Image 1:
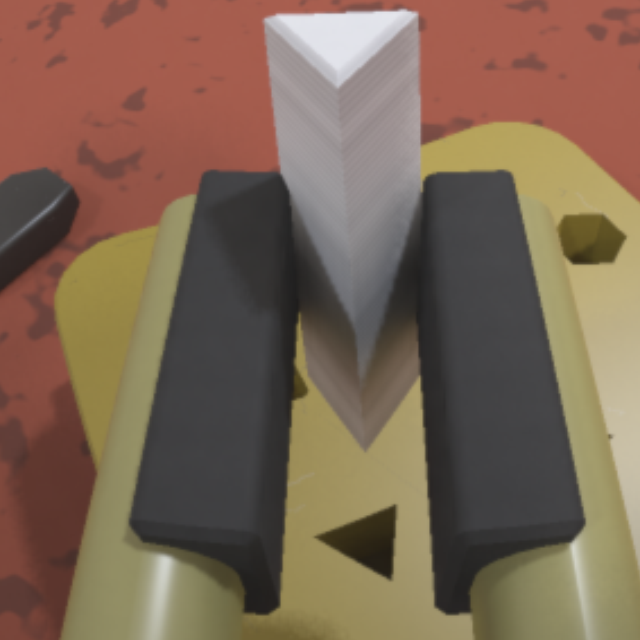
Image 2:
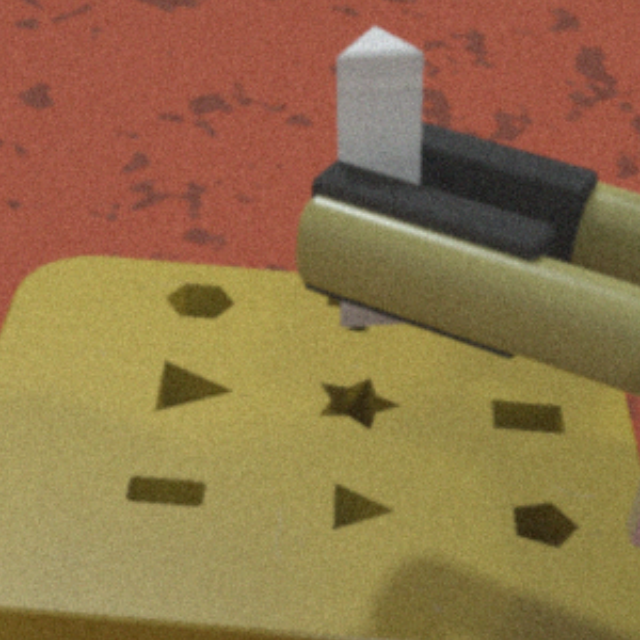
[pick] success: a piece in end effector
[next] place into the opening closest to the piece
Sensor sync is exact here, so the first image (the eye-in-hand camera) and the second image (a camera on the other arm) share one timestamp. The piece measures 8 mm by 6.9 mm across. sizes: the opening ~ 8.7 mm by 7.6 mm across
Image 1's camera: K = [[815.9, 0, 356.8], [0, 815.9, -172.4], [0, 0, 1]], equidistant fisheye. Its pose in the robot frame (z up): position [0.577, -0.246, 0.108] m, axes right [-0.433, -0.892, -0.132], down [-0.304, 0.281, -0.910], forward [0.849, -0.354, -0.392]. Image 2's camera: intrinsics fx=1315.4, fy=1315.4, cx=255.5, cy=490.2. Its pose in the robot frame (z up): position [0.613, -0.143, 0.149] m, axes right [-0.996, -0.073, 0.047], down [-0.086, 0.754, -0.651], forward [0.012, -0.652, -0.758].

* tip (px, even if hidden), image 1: (365, 403)
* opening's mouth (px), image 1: (367, 540)
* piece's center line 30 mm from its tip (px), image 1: (339, 34)
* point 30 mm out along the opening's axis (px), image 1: (369, 394)
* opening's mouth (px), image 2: (354, 507)
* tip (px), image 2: (376, 315)
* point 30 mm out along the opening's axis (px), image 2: (384, 299)
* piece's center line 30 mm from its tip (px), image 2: (377, 43)
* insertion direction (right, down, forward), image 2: [-0.06, 0.75, 0.66]
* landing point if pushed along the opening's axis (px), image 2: (349, 506)
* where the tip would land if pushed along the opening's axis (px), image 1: (364, 535)

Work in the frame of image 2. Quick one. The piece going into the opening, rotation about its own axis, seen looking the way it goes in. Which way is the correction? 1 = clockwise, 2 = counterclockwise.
2

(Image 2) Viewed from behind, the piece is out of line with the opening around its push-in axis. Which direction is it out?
Clockwise

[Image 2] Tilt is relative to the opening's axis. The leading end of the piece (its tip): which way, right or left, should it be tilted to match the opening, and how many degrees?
Left, 6°

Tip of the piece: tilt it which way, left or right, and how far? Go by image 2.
6° to the left

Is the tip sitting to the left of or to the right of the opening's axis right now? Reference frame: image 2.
left

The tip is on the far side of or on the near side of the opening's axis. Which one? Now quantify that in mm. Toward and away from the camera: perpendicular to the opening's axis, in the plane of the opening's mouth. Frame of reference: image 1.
far side, 1 mm
